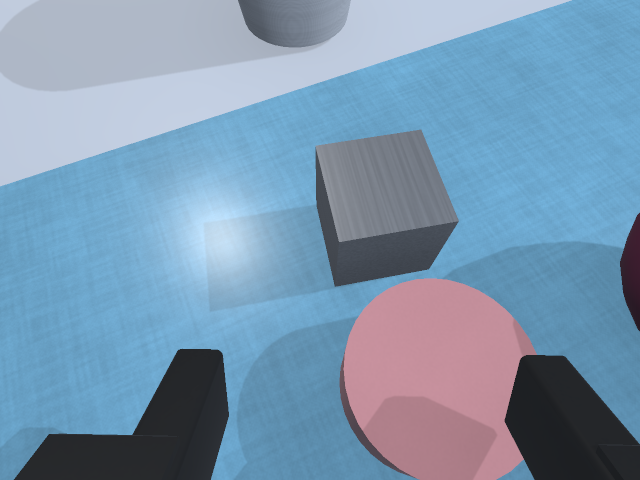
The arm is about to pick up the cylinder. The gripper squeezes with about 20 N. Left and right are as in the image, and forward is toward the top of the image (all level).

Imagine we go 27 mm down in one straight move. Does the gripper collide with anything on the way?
Yes.
